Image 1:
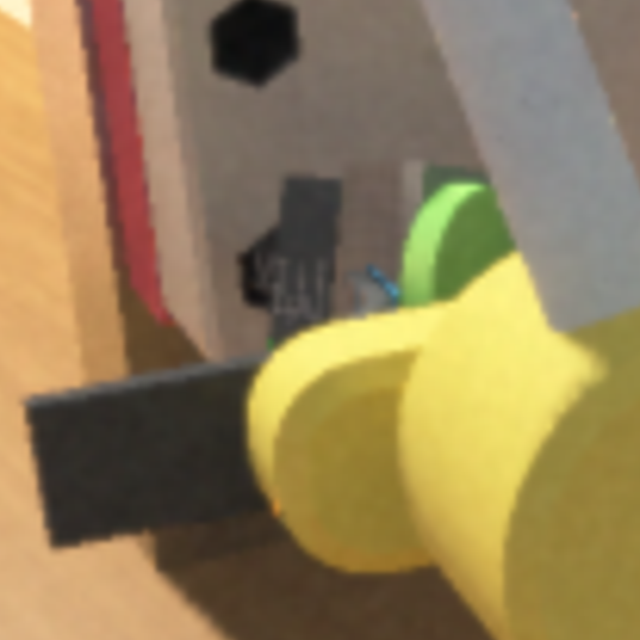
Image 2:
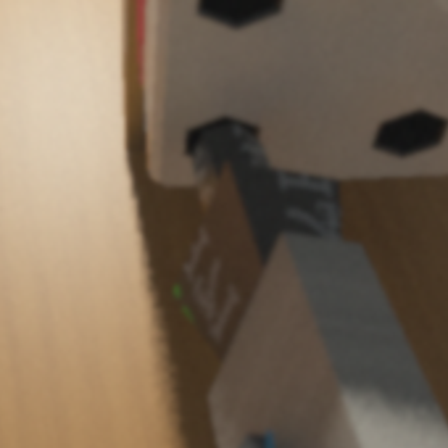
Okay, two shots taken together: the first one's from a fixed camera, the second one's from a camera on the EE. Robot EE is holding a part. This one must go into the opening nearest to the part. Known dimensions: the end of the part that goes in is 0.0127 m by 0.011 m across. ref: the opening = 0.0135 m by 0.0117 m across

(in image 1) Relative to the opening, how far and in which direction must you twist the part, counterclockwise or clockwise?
Twist it 17.5° counterclockwise.

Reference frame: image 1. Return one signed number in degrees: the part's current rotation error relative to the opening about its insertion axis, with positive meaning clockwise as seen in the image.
17.5

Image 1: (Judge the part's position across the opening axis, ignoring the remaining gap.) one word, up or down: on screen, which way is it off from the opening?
up

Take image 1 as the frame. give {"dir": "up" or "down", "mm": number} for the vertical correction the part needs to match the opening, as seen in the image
{"dir": "down", "mm": 2}

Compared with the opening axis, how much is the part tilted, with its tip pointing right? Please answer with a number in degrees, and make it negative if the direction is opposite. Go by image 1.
-2.6

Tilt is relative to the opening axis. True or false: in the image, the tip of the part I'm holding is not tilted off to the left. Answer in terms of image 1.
False

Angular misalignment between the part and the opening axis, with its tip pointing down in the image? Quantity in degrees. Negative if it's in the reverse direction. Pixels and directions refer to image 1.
+18.2
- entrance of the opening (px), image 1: (283, 271)
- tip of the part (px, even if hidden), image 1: (289, 265)
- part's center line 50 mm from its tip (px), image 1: (404, 275)
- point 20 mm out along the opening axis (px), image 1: (324, 318)
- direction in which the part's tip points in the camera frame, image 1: [-0.43, -0.04, 0.90]
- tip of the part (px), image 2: (225, 150)
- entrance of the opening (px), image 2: (221, 141)
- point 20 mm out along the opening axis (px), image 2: (236, 245)
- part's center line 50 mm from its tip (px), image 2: (308, 403)
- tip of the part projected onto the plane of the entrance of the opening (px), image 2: (223, 134)
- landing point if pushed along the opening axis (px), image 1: (282, 257)
